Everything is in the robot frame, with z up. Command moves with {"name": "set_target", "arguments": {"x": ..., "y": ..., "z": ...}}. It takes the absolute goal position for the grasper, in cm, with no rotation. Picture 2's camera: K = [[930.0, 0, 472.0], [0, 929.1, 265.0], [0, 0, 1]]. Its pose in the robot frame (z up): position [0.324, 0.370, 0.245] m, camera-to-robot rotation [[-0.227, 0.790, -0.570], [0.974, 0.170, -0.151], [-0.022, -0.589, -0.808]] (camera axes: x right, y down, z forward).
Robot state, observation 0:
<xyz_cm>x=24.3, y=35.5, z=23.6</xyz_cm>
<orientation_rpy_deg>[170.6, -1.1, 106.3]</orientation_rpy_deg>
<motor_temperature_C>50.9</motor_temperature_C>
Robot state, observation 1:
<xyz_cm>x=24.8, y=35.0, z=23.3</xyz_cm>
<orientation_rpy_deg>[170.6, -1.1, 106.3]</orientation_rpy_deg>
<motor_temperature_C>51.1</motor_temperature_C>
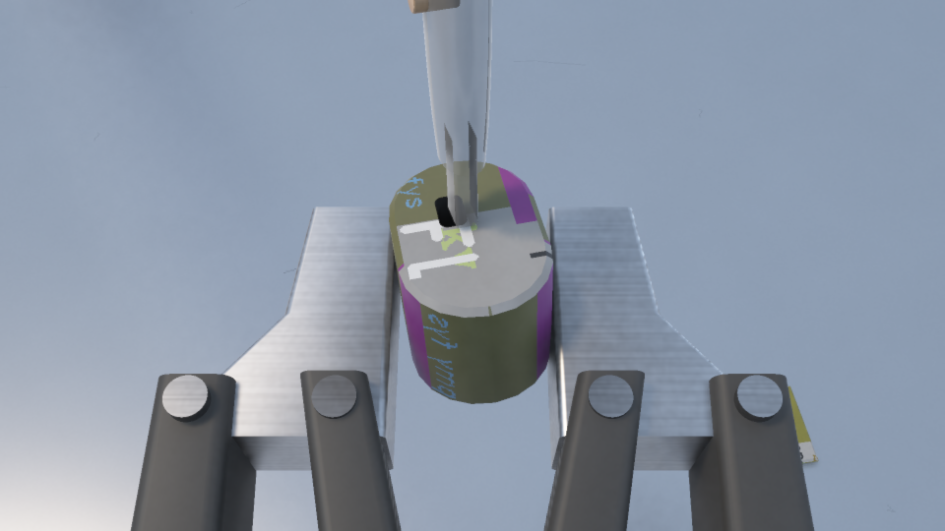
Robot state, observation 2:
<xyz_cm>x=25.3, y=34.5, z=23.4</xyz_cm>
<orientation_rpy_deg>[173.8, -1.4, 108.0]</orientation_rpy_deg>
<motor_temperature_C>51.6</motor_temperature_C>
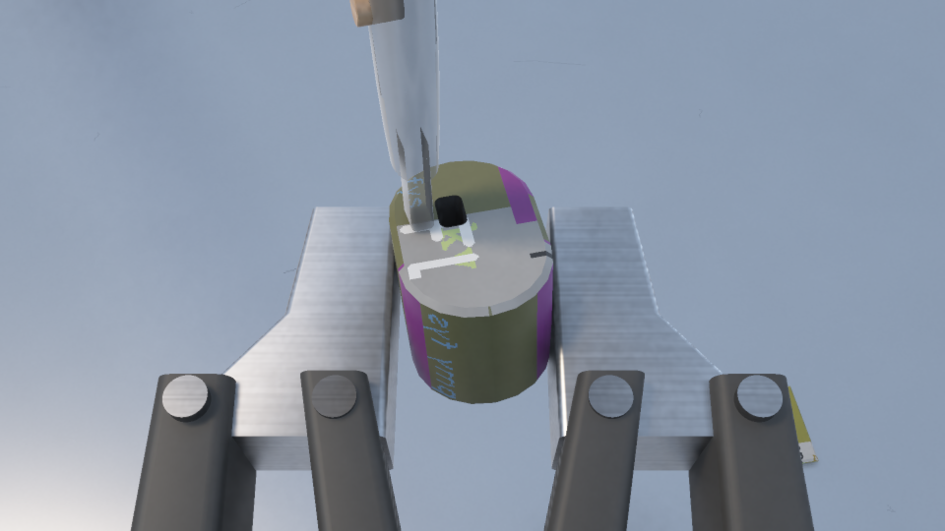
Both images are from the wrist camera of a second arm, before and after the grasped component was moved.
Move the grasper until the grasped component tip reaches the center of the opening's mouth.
{"name": "set_target", "arguments": {"x": 25.1, "y": 34.8, "z": 23.4}}
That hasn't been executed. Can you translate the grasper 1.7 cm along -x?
{"name": "set_target", "arguments": {"x": 23.6, "y": 34.5, "z": 23.4}}
